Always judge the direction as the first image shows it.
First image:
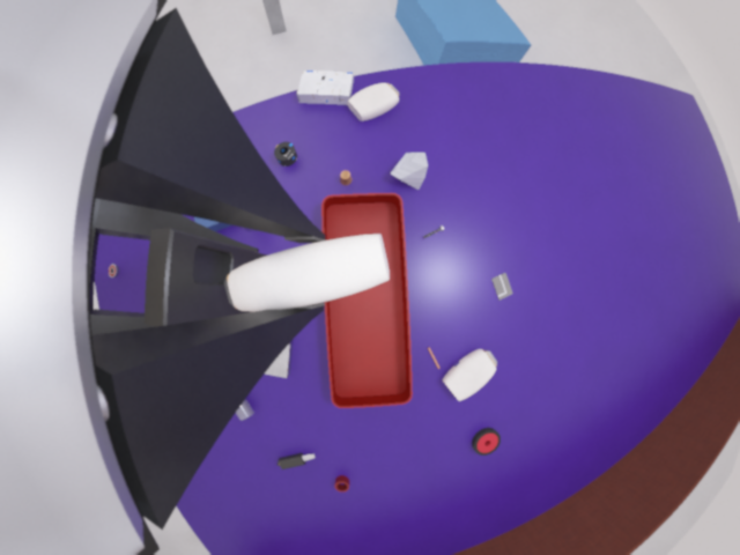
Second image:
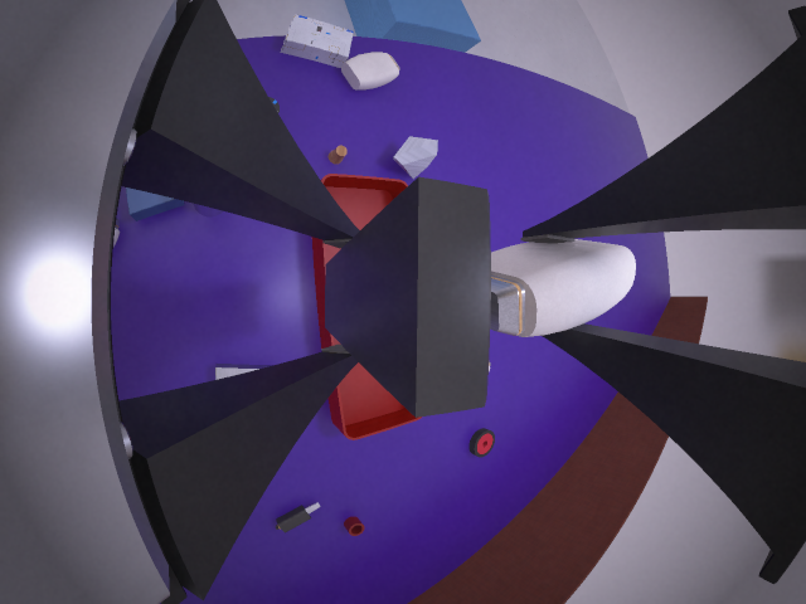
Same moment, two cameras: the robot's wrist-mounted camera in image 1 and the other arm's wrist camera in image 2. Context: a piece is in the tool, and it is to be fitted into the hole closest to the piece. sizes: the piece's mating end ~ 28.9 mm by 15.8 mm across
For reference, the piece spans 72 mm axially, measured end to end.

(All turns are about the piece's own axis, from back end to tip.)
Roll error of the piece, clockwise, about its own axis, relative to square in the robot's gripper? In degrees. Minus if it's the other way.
-9

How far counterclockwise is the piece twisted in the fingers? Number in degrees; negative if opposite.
+9
